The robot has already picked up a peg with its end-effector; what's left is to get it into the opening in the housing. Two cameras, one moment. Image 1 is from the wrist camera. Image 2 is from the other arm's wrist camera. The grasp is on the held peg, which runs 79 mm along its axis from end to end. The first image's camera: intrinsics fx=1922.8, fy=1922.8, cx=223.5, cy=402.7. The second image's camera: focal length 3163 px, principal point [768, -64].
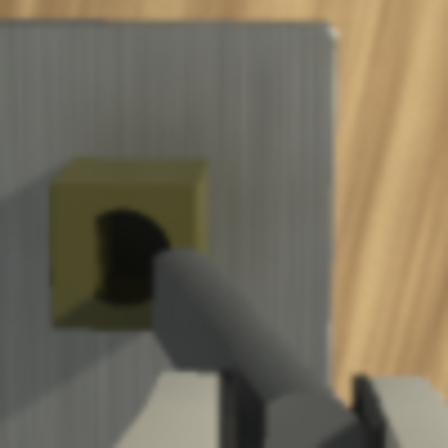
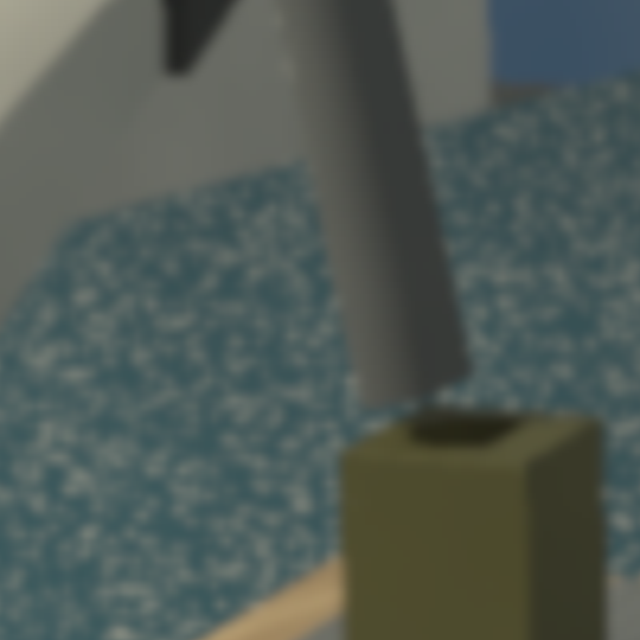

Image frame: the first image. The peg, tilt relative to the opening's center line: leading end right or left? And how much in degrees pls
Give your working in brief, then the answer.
Leading end at [180, 295]
50 mm back along its center line: [247, 384]
If it were straight, that would be at [149, 385]
The difference has a component of 97.6 px right
At about 9.54 px/mm, that's 97.6 / 9.54 = 10.2 mm
Its back end leans asin(10.2 / 50) = 12° that way, so its leading end points left
Answer: Left, 12 degrees
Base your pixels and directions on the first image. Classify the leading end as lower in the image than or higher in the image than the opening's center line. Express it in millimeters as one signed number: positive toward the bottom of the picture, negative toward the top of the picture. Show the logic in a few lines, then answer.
Leading end at [180, 295], opening at [123, 258]
Gap along the axis ≈ 2.4 mm
Pushed straight in, it lands at [181, 291]
Its miss has a component of 32.6 px toward the bottom of the picture
Scale that way ≈ 7.54 px/mm
Offset = 32.6 / 7.54 = 4.3 mm
Answer: 4.3
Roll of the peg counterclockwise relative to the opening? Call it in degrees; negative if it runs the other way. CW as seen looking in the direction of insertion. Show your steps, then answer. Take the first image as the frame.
Across its leading end, its midline runs from [143, 295] to [217, 294]
Matched to the opening, that would run from [143, 296] to [217, 294]
So it's rolled about 1° clockwise
Answer: -1
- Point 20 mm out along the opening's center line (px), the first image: [108, 286]
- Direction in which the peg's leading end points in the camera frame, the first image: [-0.16, -0.24, 0.96]
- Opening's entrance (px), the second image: [473, 431]
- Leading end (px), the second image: [421, 391]
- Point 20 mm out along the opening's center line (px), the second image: [468, 228]
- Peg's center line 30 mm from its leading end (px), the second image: [357, 95]
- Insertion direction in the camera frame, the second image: [0.01, 0.99, 0.10]
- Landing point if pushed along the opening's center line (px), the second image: [421, 415]
